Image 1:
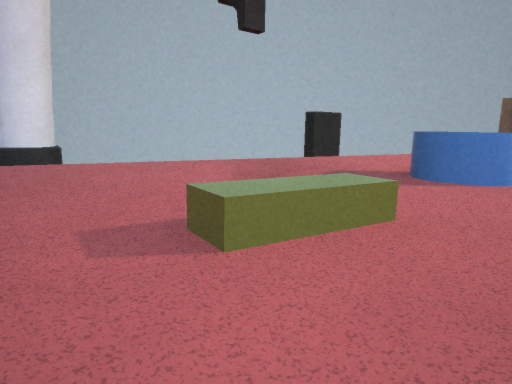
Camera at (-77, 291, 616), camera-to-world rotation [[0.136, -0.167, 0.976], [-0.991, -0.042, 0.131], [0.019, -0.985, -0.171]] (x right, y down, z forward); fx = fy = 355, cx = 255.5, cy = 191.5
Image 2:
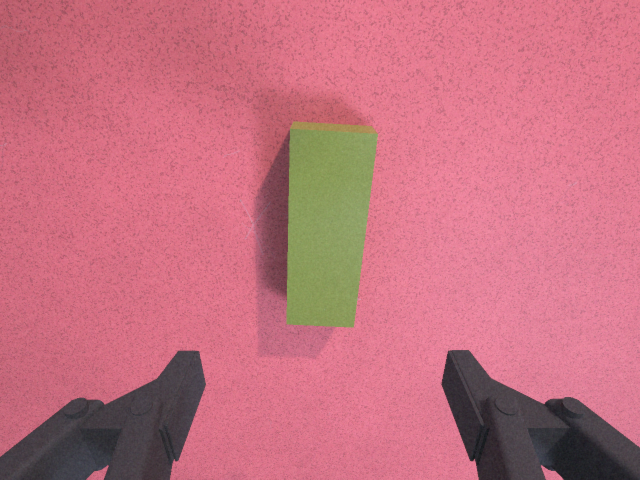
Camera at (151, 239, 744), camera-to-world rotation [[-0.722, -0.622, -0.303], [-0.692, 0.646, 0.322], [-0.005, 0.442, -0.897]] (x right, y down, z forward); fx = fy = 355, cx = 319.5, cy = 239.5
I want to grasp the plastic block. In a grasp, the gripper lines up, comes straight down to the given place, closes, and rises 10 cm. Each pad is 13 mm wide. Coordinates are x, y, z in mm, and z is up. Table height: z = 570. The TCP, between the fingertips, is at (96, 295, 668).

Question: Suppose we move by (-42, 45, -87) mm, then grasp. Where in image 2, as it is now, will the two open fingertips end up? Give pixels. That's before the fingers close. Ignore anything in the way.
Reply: (261, 331) and (380, 331)

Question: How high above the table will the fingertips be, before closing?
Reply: 11 mm

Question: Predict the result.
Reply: The fingers miss it, and close on air.

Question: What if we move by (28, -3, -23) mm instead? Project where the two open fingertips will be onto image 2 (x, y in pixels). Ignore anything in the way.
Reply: (158, 265) and (375, 264)

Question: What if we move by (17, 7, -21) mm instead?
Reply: (167, 305) and (375, 304)

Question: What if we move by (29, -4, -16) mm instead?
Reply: (149, 271) and (379, 270)

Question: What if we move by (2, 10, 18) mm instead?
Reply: (150, 440) and (428, 439)

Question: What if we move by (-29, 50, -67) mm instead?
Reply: (230, 348) and (362, 348)

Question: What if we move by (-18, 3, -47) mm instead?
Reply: (266, 310) and (430, 309)

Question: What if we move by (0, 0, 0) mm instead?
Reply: (202, 367) and (444, 367)

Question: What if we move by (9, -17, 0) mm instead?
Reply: (212, 316) and (475, 316)
